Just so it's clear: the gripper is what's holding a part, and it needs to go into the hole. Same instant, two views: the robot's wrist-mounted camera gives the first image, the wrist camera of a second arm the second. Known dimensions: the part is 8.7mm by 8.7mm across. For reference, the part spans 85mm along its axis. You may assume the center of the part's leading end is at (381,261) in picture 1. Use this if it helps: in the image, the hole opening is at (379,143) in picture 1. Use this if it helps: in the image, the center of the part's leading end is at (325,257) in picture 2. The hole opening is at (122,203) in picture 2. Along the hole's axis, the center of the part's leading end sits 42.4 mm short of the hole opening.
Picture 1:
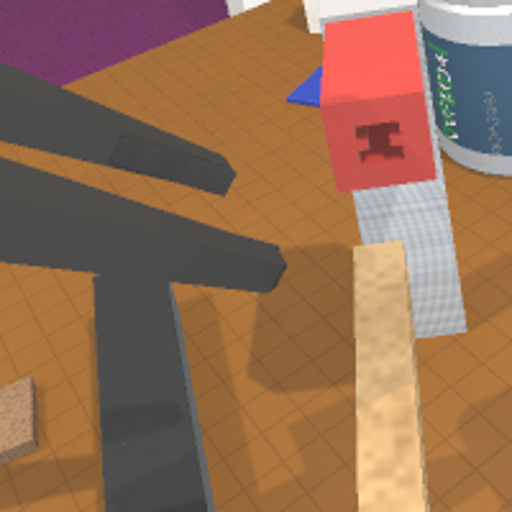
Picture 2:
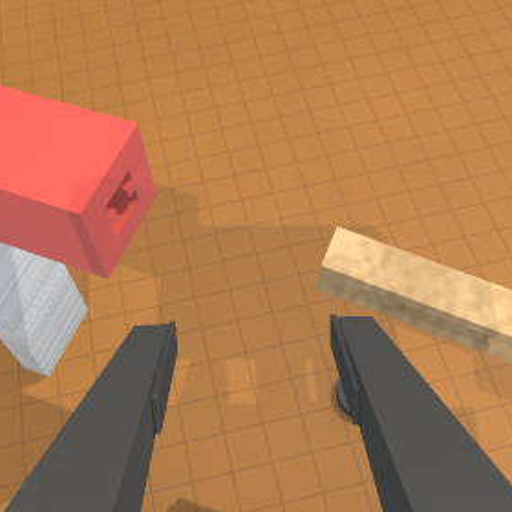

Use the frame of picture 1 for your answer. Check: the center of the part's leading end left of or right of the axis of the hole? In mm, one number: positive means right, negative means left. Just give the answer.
-0.5

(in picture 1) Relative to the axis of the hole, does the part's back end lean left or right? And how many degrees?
1° right

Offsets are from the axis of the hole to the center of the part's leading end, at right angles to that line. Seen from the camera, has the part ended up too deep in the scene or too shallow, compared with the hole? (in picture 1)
Too shallow

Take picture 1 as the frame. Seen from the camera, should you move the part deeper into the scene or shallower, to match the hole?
Deeper

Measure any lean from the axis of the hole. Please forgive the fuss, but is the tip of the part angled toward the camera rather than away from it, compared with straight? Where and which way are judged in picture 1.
Yes

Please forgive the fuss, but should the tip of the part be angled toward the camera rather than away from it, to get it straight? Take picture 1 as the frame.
No

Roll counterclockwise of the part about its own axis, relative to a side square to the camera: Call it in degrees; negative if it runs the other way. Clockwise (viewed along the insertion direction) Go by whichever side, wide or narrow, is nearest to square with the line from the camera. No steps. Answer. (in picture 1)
+6

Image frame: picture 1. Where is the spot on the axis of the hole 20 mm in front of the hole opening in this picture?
(381,198)

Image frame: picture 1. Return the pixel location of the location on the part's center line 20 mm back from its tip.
(387,358)

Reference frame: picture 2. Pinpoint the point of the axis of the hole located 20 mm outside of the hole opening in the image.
(214,231)

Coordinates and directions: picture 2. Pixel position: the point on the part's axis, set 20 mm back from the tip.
(431,297)

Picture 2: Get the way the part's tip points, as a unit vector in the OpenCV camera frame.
[-0.93, -0.35, 0.14]

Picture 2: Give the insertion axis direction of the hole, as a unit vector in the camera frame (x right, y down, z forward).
[-0.93, -0.29, 0.23]

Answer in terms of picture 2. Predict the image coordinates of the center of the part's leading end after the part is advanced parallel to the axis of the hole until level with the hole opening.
(119,194)

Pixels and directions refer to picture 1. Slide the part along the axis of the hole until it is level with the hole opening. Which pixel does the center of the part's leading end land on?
(376,131)

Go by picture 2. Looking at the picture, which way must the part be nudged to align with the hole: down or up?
Down

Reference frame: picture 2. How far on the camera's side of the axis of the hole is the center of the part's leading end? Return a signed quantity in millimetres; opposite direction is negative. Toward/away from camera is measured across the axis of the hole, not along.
+2.7

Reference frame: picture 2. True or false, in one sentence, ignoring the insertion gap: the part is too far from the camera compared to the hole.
False, it is not too far from the camera.
